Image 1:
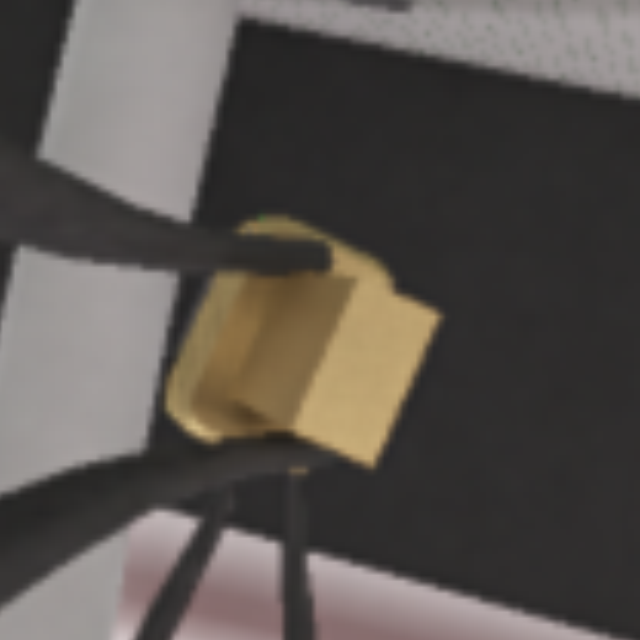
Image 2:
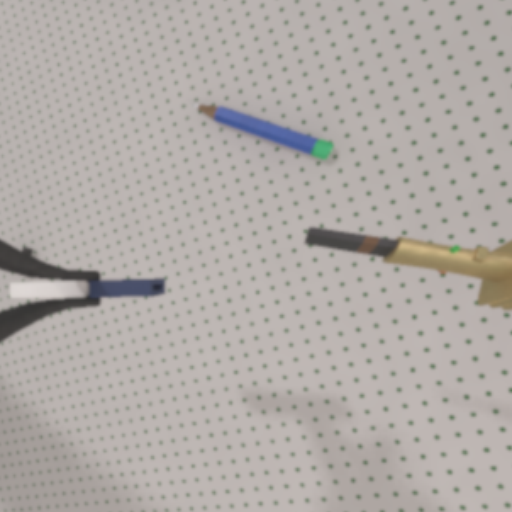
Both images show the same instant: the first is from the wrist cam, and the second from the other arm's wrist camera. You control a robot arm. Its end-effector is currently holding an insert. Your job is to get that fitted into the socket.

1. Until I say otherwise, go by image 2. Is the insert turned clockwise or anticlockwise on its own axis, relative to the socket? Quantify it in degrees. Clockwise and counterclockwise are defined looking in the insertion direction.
15° clockwise
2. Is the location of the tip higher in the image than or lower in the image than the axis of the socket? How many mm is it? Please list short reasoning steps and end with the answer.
Tip at (306, 236), socket at (158, 287)
Gap along the axis ≈ 44.3 mm
Pushed straight in, it lands at (155, 245)
Its miss has a component of 41.5 px toward the top of the picture
Scale that way ≈ 3.03 px/mm
Offset = 41.5 / 3.03 = 13.7 mm
Answer: 13.7 mm higher
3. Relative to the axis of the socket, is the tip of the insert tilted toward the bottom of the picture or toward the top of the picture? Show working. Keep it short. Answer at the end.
Tip at (306, 236)
30 mm back along its center line: (435, 257)
If it were straight, that would be at (439, 228)
The difference has a component of 29.1 px toward the bottom of the picture
At about 4.01 px/mm, that's 29.1 / 4.01 = 7.3 mm
Its tail end leans asin(7.3 / 30) = 14° that way, so its tip points toward the top of the picture
Answer: Up
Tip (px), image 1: (195, 316)
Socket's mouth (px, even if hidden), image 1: (294, 326)
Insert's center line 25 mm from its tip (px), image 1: (231, 327)
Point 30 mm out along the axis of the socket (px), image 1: (295, 324)
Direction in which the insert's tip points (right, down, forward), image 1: [-0.32, -0.06, 0.95]
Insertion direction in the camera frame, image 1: [-0.08, 0.01, 1.00]
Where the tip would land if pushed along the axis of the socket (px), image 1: (213, 320)
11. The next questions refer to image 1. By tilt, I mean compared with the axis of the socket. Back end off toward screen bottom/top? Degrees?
Toward screen bottom, 4°
